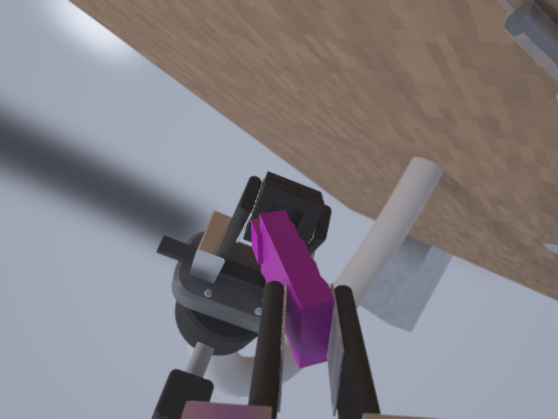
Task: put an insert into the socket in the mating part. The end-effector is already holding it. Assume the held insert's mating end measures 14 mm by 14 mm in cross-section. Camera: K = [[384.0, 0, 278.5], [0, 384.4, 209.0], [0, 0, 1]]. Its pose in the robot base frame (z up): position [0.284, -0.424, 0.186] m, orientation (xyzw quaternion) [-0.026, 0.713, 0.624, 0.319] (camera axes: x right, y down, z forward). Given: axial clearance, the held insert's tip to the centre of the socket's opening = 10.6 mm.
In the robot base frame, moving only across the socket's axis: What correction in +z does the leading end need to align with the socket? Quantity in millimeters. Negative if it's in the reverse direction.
-2
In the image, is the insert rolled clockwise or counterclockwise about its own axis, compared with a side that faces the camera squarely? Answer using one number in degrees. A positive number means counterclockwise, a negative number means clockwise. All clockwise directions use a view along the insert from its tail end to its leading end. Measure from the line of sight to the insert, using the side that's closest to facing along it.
-19
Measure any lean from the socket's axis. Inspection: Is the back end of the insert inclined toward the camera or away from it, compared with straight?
The back end is inclined 11° away from the camera.
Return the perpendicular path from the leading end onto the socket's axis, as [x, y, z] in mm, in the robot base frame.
[-5.5, 2.7, -2.3]
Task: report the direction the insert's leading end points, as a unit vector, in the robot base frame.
[0.79, 0.53, -0.32]
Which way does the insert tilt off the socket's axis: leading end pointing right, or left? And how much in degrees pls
18 degrees left
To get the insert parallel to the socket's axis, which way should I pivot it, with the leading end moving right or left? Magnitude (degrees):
18 degrees right
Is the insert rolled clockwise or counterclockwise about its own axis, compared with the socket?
counterclockwise
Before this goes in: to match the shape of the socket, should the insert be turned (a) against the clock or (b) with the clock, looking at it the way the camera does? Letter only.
b
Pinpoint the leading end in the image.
[267, 230]
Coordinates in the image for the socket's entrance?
[283, 223]
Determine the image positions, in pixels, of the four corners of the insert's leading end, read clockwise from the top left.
[251, 219], [283, 214], [282, 240], [252, 245]
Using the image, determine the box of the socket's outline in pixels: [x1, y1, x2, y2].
[260, 201, 307, 245]
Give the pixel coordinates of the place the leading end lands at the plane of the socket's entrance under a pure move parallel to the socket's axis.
[268, 221]
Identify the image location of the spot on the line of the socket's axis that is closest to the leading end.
[283, 232]
